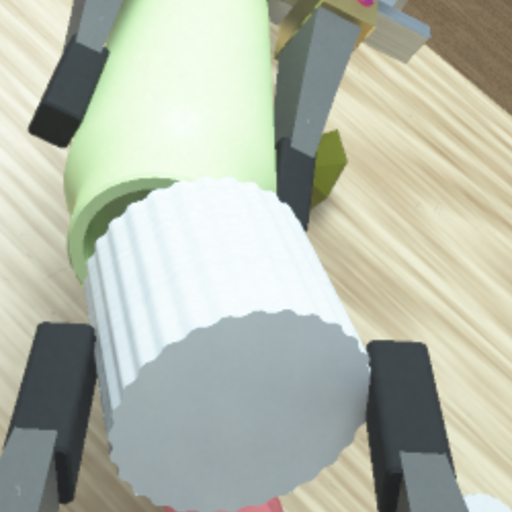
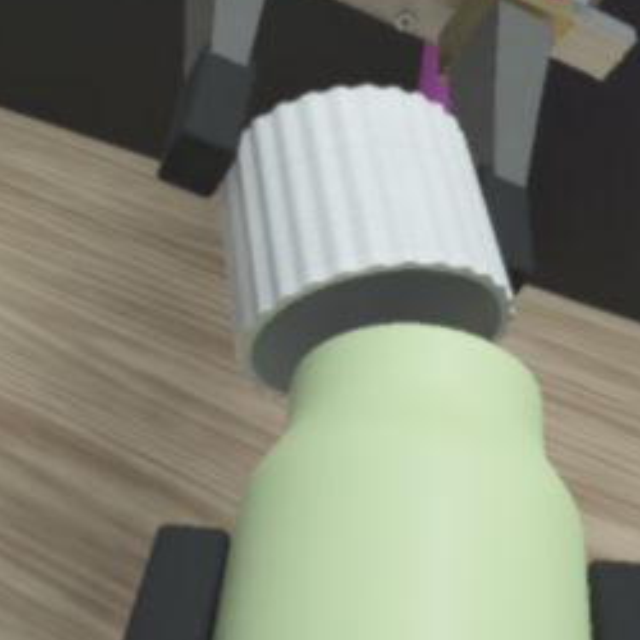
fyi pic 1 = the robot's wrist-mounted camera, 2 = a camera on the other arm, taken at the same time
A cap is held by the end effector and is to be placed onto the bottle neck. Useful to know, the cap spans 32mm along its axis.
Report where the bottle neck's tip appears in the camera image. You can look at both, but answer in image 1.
(160,253)

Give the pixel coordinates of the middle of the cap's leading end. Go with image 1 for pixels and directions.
(197,271)

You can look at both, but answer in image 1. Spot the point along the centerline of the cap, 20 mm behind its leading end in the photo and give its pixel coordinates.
(225,356)

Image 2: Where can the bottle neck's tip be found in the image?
(415,396)

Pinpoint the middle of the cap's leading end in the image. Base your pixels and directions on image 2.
(377,340)

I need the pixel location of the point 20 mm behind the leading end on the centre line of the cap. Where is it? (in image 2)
(354,228)

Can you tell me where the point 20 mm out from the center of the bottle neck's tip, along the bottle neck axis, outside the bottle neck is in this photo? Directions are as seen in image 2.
(421,286)

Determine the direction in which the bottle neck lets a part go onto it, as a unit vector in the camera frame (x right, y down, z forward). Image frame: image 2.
[-0.09, 0.66, -0.75]

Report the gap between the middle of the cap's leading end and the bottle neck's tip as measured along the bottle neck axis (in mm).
5.9 mm

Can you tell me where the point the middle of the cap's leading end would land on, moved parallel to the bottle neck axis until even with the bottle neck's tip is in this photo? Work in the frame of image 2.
(374,375)

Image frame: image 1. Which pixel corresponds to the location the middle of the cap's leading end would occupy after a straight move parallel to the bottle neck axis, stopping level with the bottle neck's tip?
(199,250)

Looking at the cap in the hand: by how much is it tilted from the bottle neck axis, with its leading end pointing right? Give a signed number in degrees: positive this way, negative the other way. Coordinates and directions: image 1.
-16

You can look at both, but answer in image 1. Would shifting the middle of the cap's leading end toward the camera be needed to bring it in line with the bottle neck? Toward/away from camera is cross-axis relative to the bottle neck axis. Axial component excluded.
No

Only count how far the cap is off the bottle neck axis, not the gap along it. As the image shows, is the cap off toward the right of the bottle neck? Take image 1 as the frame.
Yes

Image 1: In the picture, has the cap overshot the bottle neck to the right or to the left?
It has overshot to the right.
